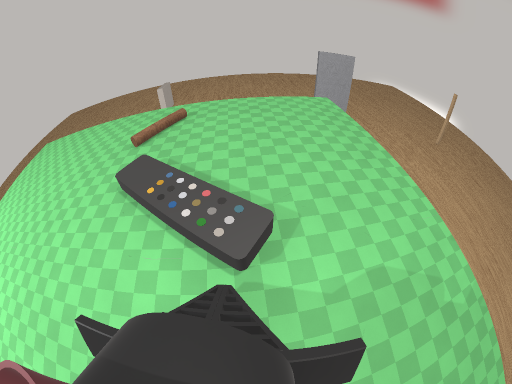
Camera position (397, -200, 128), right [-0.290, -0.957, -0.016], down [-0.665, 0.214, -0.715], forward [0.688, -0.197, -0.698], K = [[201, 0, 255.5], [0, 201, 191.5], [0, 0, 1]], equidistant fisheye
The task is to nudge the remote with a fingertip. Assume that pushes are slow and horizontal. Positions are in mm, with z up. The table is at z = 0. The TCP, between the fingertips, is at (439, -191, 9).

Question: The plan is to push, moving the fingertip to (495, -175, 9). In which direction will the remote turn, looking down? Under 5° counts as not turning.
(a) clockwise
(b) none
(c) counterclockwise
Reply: c
